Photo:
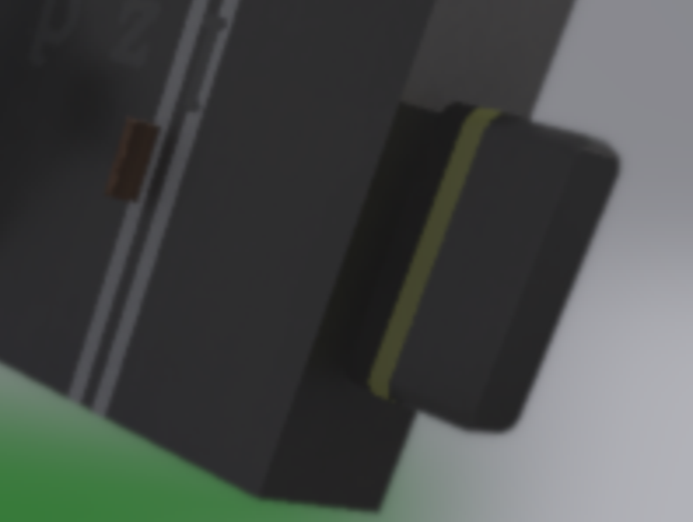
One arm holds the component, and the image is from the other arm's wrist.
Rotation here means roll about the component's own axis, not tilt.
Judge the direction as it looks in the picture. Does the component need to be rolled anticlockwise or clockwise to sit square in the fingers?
Clockwise
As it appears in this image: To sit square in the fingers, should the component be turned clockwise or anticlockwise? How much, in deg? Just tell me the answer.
5° clockwise
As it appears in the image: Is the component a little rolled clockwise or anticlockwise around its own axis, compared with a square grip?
Anticlockwise
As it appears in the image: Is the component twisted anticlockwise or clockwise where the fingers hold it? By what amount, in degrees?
5° anticlockwise
